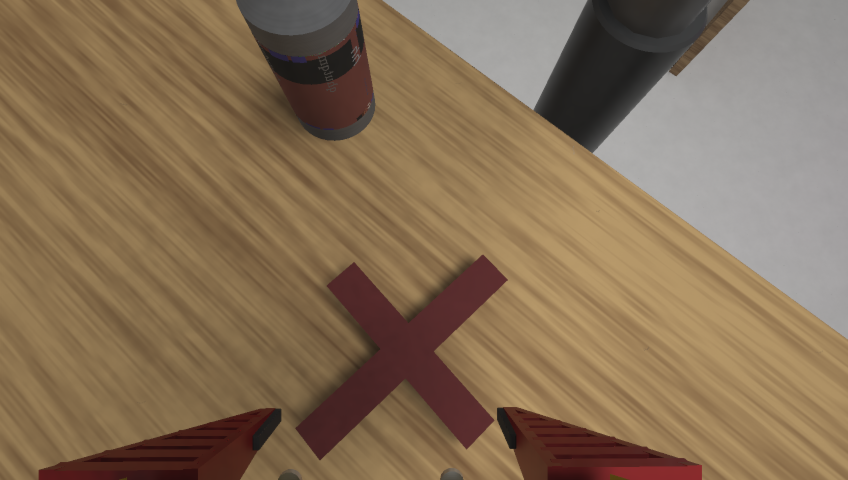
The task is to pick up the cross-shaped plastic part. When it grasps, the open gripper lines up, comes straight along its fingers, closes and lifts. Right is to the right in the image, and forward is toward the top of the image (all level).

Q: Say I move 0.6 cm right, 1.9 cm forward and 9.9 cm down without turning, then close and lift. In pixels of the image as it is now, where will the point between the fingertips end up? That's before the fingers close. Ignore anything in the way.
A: (412, 351)

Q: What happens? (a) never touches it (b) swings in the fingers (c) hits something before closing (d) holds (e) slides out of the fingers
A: d

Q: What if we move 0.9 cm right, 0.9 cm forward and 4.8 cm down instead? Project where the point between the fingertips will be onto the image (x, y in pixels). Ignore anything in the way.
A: (416, 374)

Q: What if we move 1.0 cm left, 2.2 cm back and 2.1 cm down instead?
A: (365, 465)
